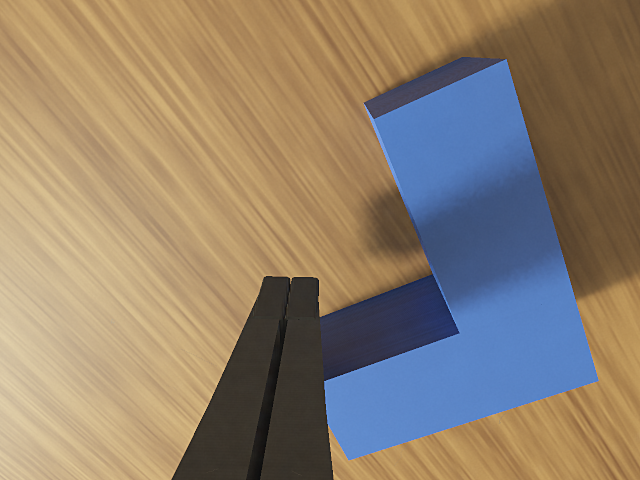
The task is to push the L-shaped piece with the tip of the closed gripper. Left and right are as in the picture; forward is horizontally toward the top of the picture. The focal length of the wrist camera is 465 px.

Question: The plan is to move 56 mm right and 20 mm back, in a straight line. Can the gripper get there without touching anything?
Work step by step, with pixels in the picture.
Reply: Path of the gripper's tip: [291, 306] to [475, 366]
Height above the table: 20 mm to 20 mm
After 9 mm, a finger hits the L-shaped piece at [347, 373].
Answer: No.

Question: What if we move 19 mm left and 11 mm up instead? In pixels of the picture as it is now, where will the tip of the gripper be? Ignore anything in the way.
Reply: [217, 325]
